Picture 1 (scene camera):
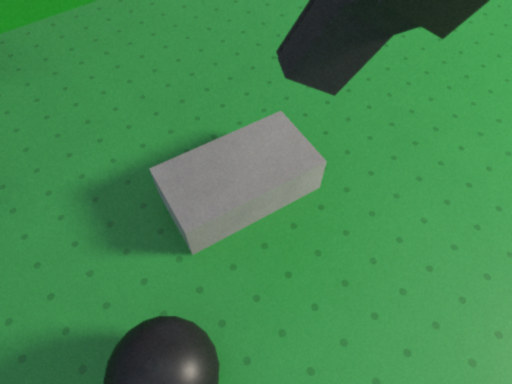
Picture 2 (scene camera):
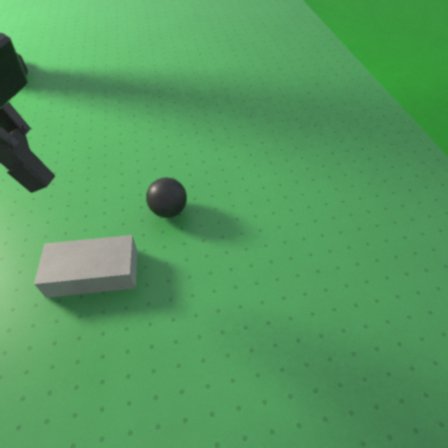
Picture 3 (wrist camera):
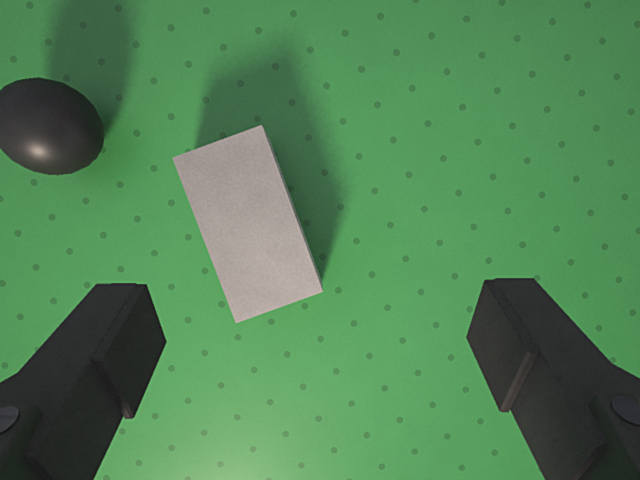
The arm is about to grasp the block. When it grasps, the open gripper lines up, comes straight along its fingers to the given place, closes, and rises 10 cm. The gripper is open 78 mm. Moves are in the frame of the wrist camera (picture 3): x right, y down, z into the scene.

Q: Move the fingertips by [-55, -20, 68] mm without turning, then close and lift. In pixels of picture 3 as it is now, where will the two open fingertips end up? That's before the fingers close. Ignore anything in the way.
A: [100, 235] and [280, 233]

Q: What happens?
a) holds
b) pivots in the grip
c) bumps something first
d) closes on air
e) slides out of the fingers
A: c
